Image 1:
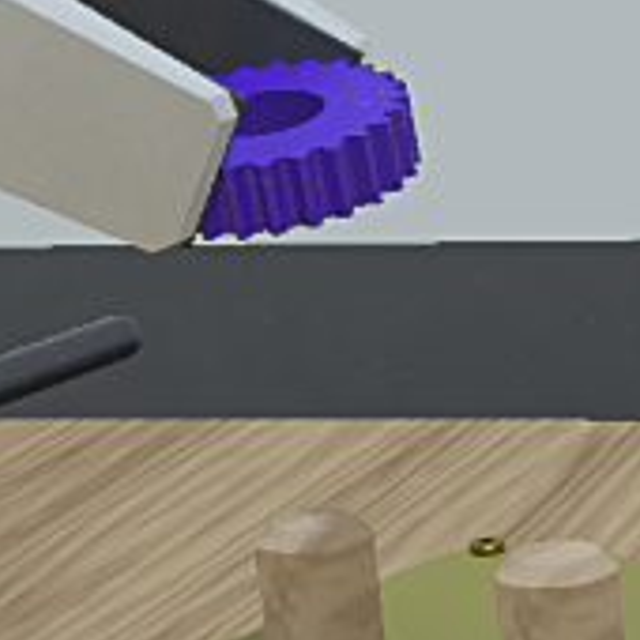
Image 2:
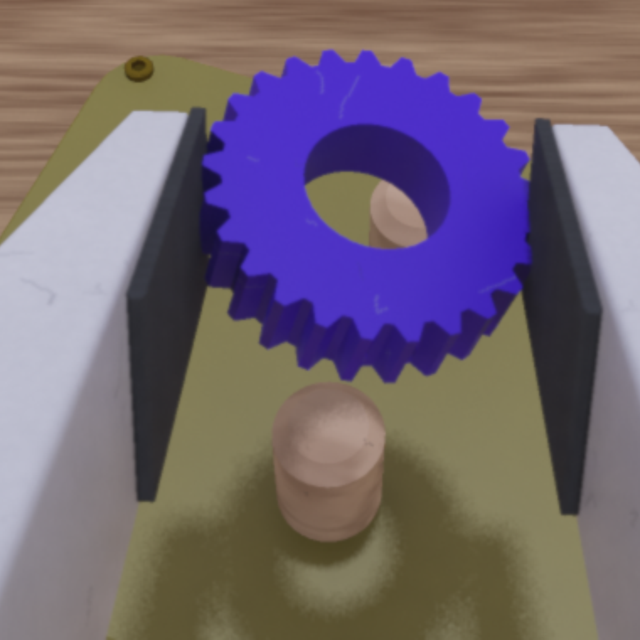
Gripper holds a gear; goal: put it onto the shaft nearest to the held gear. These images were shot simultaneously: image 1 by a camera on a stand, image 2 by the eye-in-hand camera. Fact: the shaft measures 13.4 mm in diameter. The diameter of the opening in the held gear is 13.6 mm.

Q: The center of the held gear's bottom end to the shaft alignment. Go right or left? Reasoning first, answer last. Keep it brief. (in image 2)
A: Bottom at (357, 231), shaft at (328, 425)
Gap along the axis ≈ 38.7 mm
Pushed straight on, it lands at (353, 414)
Its miss has a component of 25.2 px right
Scale that way ≈ 8.55 px/mm
Offset = 25.2 / 8.55 = 2.9 mm
Answer: left
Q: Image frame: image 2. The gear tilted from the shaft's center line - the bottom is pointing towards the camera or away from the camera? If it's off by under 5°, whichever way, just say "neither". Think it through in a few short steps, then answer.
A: Bottom at (357, 231)
10 mm back along its center line: (383, 170)
If it were straight, that would be at (359, 168)
The difference has a component of 0.8 px towards the camera
At about 9.1 px/mm, that's 0.8 / 9.1 = 0.1 mm
Its tail end leans asin(0.1 / 10) = 1° that way, so its bottom points away from the camera
Answer: neither
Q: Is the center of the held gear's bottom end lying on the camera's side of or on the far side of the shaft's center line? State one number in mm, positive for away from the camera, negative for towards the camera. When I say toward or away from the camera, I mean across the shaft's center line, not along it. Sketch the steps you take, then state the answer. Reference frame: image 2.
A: Image 2: bottom at (357, 231), shaft at (328, 425)
Image 1: bottom at (276, 181), shaft at (312, 519)
Let g be the gap along the axis, d the offset away from image 2's camera, and s the offset to the right in image 2
s ≈ 2.9 mm
In image 2 it looks 17.9 mm out along the axis: 0.43 g + 0.9 d - 0.02 s = 17.9
In image 1 it looks 36.6 mm out along the axis: 0.97 g - 0.1 d - 0.23 s = 36.6
Solving: g = 38.6 mm, d = 1.5 mm
Answer: 1.5
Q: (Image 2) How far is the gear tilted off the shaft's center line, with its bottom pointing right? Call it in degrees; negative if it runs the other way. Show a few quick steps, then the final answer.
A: Bottom at (357, 231)
10 mm back along its center line: (383, 170)
If it were straight, that would be at (359, 168)
The difference has a component of 24.5 px right
At about 11.29 px/mm, that's 24.5 / 11.29 = 2.2 mm
Its tail end leans asin(2.2 / 10) = 13° that way, so its bottom points left
Answer: -13
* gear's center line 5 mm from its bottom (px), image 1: (267, 138)
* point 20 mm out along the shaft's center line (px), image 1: (293, 345)
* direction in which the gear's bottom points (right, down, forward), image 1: [0.11, 0.85, 0.51]
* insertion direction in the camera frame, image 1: [0.05, 0.95, 0.32]
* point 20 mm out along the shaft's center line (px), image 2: (327, 341)
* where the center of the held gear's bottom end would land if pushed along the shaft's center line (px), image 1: (314, 526)
